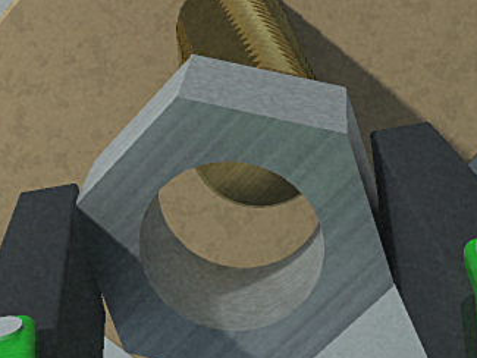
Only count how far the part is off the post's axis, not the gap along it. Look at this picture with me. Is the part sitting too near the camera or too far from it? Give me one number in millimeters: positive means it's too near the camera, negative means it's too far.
-1.8 mm

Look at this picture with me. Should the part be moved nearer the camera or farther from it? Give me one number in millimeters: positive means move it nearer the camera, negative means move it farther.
+1.8 mm

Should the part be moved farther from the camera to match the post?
No

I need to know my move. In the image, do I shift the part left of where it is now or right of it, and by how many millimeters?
Right of it, 5.0 mm

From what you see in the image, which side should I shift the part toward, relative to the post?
The right

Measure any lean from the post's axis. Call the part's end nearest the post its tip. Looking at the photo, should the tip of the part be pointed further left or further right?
It should be pointed further left.
